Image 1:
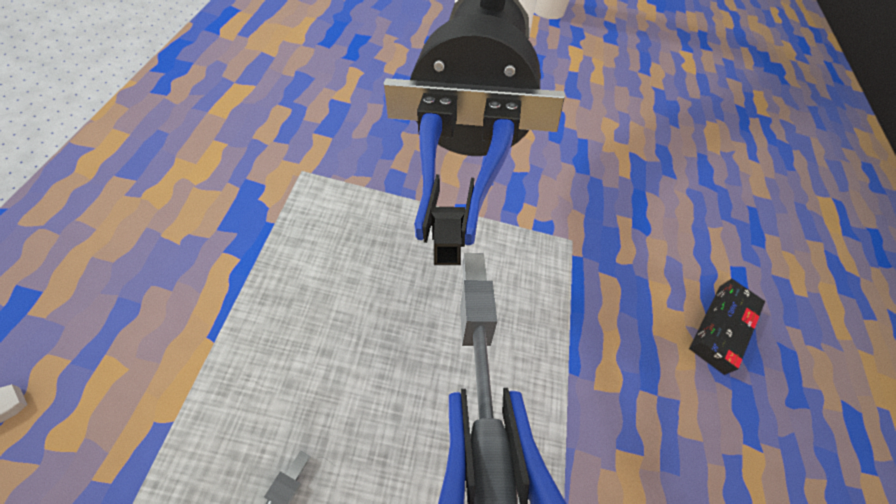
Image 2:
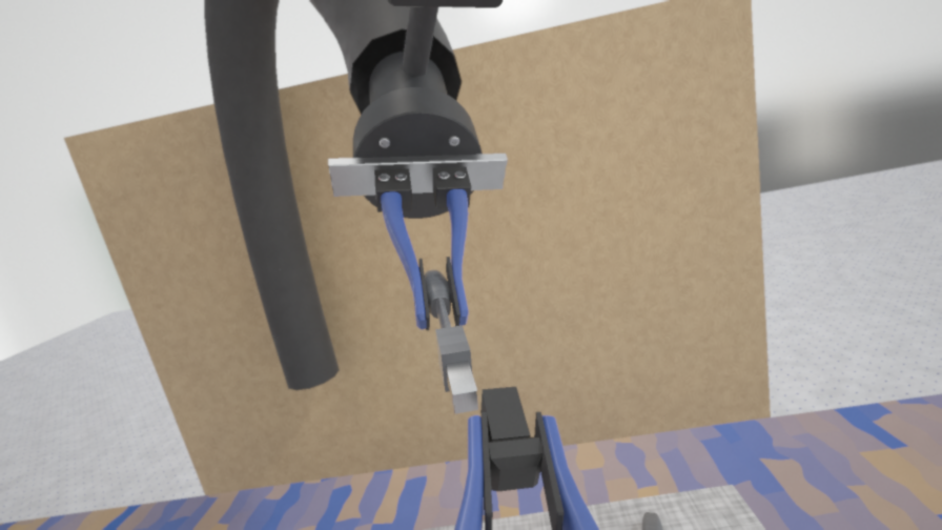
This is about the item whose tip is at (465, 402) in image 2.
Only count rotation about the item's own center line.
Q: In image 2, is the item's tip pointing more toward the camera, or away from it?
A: Toward
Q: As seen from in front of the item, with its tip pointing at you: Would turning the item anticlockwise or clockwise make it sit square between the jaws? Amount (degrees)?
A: Clockwise, 4 deg
